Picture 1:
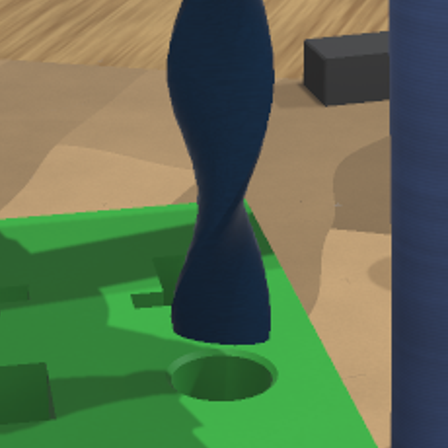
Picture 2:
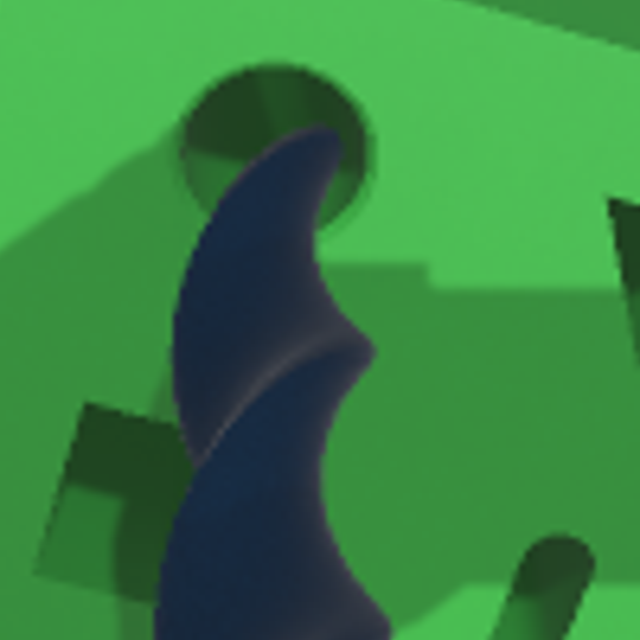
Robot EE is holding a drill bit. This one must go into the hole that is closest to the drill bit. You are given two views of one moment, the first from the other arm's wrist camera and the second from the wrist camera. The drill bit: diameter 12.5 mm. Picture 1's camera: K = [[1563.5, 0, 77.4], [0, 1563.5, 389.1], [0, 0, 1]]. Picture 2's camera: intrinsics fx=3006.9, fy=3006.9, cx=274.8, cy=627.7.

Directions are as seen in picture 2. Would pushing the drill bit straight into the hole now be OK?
Yes. It's lined up and straight, so guide it straight in.
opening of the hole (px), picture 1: x=221, y=374
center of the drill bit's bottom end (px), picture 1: x=220, y=334
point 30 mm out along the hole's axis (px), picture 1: x=220, y=150
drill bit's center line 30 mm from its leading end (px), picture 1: x=220, y=104
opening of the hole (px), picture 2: x=274, y=159
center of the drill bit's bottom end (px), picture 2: x=273, y=195
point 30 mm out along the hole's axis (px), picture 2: x=274, y=364
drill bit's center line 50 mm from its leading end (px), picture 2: x=274, y=591
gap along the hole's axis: 5.7 mm
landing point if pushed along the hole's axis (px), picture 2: x=273, y=160
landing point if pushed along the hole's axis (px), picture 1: x=221, y=374
